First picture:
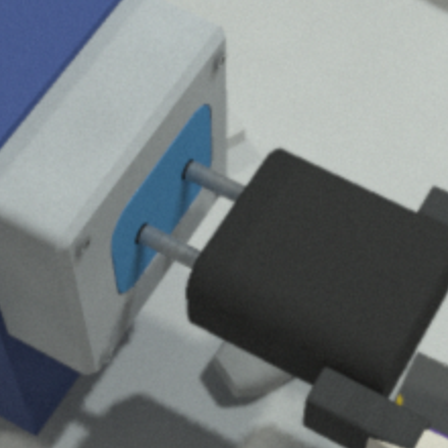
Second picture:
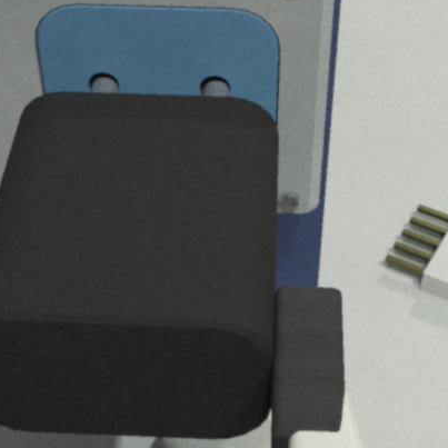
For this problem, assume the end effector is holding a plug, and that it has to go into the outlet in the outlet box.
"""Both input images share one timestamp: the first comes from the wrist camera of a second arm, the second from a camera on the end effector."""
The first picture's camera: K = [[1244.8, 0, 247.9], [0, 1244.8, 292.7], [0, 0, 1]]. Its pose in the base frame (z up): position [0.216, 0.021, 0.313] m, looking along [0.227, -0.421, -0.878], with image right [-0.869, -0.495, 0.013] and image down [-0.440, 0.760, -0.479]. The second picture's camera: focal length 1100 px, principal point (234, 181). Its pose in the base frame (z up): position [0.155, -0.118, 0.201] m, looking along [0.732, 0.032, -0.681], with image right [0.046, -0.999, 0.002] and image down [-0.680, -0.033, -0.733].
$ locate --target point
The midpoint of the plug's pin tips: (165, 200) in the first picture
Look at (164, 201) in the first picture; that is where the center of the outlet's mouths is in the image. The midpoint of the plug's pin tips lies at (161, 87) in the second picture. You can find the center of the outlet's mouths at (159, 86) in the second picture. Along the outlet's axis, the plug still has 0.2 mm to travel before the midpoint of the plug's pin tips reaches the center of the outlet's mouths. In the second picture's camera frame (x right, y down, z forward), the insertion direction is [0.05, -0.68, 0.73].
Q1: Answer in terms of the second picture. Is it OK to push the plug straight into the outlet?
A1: Yes. It's lined up and straight, so push it straight in.
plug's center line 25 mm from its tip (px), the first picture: (266, 250)
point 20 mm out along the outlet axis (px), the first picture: (244, 240)
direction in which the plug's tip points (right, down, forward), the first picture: [-0.87, -0.44, 0.23]
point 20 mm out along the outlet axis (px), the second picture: (147, 164)
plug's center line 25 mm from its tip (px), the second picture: (145, 188)
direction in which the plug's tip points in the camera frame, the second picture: [0.05, -0.68, 0.73]
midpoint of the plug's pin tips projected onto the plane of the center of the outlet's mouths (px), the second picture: (161, 87)
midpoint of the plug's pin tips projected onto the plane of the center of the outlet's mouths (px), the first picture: (165, 200)
